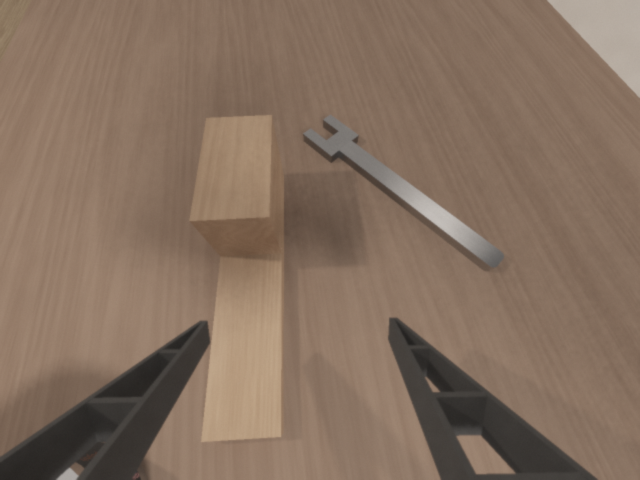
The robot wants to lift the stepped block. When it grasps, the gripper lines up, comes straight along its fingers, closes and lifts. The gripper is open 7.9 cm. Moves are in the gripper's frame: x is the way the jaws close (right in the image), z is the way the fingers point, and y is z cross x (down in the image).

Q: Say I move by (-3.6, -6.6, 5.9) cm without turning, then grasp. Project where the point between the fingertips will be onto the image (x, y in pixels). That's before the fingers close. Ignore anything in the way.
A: (240, 173)

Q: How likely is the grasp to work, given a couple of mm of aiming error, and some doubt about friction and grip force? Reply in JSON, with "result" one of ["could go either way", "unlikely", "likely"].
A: {"result": "likely"}
